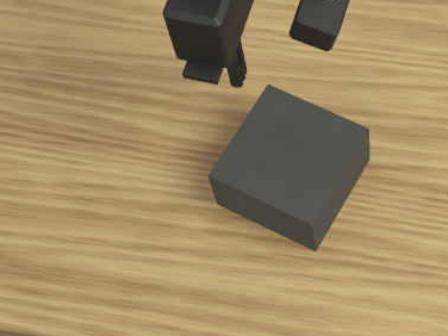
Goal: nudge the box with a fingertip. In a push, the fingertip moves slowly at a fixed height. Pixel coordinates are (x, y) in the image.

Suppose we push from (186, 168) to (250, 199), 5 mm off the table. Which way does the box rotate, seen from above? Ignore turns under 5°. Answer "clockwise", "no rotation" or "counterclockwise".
counterclockwise
